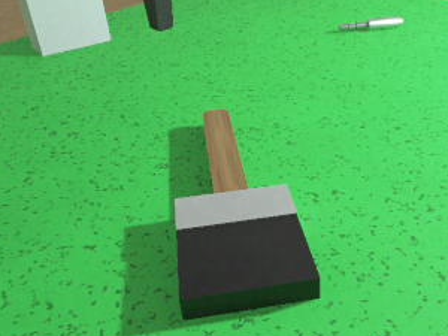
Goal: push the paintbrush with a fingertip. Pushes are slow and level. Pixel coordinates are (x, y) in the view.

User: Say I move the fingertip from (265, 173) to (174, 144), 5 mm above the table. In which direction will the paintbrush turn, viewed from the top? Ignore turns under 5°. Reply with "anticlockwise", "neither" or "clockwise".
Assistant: anticlockwise
